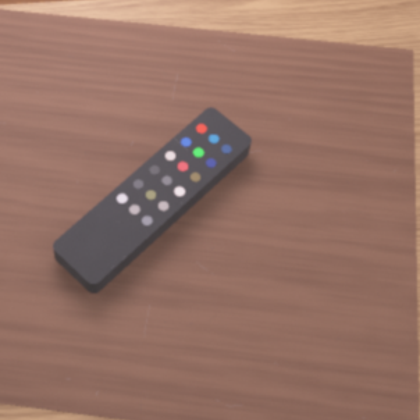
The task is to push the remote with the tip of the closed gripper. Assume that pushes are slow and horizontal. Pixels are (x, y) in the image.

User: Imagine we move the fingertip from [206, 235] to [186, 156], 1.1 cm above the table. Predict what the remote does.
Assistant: It slides, and turns counterclockwise by about 25° (seen from above).
